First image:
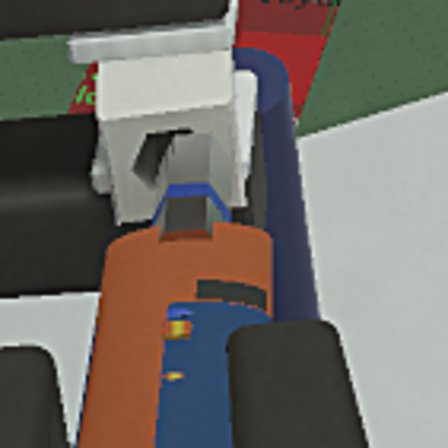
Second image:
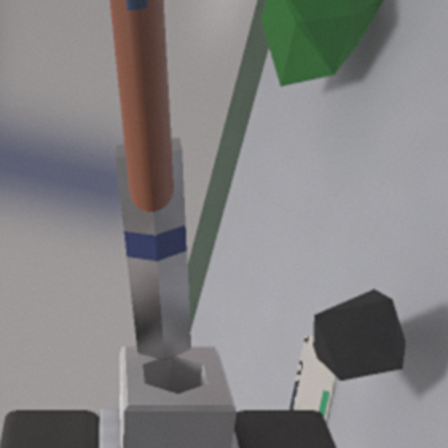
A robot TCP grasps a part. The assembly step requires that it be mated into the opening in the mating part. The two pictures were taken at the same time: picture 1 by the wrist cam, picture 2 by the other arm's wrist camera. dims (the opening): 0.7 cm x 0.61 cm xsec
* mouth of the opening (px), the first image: [173, 163]
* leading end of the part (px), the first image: [195, 163]
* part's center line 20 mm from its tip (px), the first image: [187, 270]
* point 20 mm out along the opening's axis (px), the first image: [177, 296]
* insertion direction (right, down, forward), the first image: [-0.02, -0.69, 0.72]
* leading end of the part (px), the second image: [163, 343]
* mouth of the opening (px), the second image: [174, 373]
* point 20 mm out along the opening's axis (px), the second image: [191, 163]
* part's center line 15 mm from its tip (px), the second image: [152, 195]
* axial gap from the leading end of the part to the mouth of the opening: 2.2 mm
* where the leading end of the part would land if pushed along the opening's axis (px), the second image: [162, 362]
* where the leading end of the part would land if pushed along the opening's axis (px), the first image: [195, 149]
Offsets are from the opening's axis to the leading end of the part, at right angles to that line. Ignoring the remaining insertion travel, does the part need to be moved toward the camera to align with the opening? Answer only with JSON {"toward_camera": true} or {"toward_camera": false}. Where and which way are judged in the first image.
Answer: {"toward_camera": false}
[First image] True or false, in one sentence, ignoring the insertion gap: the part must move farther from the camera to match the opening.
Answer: True, it must move farther from the camera.
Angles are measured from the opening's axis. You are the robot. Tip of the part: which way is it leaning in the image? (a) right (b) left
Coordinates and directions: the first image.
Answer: a
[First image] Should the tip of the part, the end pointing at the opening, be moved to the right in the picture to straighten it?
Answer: No
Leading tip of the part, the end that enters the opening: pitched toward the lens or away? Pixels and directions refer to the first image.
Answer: Away
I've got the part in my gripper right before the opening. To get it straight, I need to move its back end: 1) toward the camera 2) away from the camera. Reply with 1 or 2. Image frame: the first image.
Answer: 2
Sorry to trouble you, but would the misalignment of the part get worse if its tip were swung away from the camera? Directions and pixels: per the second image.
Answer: Yes
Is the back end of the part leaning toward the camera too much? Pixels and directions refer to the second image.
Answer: Yes
